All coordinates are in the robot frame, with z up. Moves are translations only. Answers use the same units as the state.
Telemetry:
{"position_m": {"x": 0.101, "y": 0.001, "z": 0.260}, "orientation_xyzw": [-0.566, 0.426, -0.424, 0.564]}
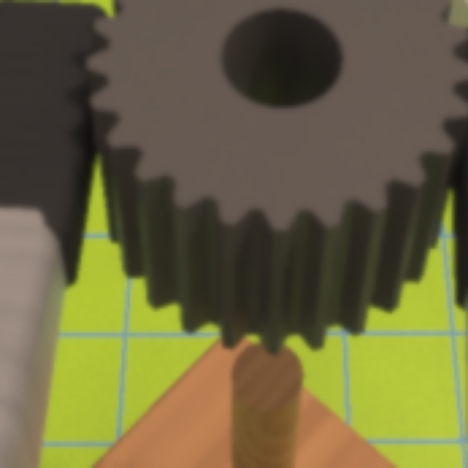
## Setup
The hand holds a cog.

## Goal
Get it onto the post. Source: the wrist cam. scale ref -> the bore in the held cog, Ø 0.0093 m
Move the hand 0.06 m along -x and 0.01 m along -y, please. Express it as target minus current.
{"x": -0.060, "y": -0.010, "z": 0.000}
